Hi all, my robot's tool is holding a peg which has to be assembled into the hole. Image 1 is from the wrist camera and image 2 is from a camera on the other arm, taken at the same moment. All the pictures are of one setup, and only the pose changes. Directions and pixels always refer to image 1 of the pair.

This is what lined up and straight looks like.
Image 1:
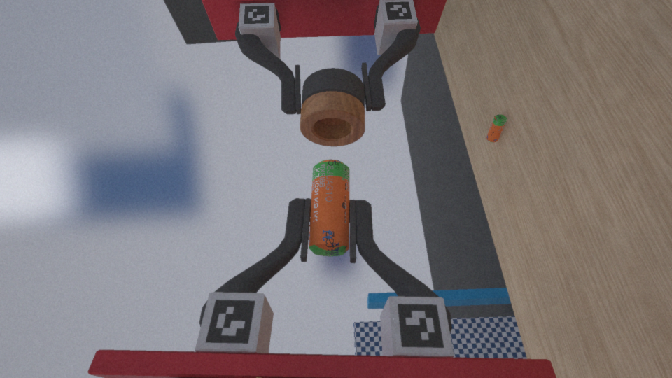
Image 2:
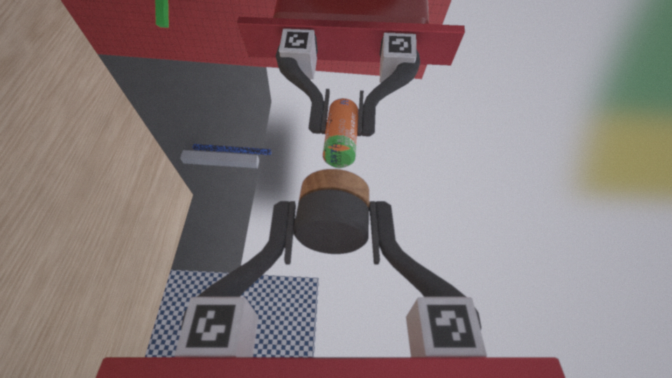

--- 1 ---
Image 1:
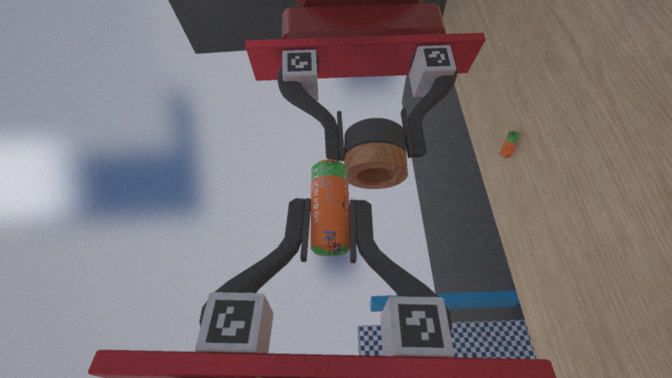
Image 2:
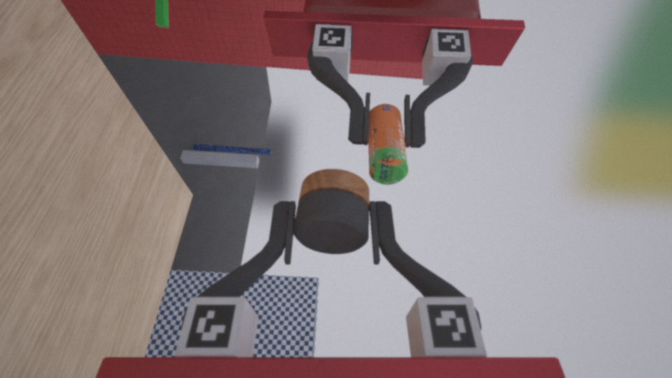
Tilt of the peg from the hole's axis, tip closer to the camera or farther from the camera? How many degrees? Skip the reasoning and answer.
Closer, 1°
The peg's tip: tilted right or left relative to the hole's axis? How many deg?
Left, 2°
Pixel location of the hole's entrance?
x=375, y=177
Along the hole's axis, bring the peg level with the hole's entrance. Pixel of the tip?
x=329, y=164
